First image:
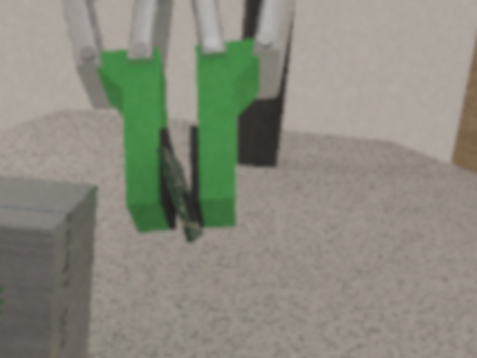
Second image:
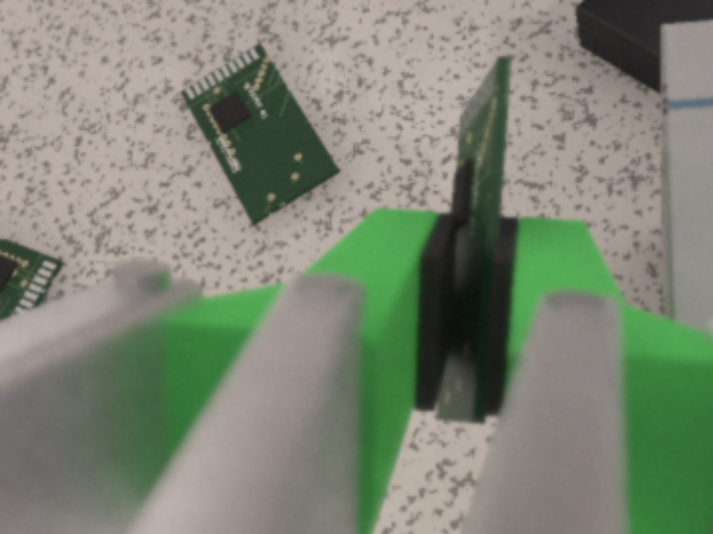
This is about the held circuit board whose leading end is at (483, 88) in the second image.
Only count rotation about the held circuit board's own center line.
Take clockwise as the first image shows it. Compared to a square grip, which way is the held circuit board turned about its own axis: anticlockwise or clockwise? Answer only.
Anticlockwise
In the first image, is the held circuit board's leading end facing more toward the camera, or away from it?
Toward
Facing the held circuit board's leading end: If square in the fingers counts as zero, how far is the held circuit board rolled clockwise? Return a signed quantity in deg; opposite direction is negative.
-15
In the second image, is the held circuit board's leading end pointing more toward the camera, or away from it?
Away
